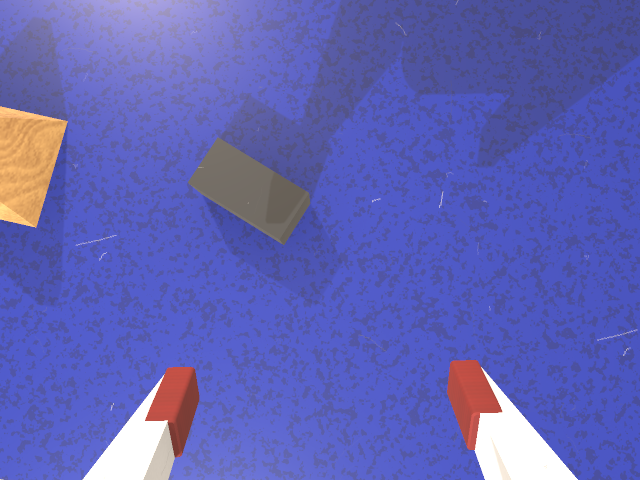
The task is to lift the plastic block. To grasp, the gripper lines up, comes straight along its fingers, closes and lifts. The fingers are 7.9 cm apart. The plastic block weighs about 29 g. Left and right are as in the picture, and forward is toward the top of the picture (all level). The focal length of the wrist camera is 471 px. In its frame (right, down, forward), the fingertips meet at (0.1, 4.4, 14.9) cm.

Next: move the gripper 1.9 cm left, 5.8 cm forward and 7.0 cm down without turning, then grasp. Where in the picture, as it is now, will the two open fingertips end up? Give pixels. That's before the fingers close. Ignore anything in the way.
(199, 229) and (364, 225)

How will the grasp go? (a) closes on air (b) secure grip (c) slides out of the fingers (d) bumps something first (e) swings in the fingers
c

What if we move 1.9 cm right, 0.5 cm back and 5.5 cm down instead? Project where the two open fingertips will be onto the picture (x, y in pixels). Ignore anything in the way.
(275, 371) and (459, 367)

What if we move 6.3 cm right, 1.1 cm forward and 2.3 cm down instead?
(386, 340) and (602, 335)

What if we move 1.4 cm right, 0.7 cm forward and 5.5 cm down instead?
(264, 342) and (446, 338)
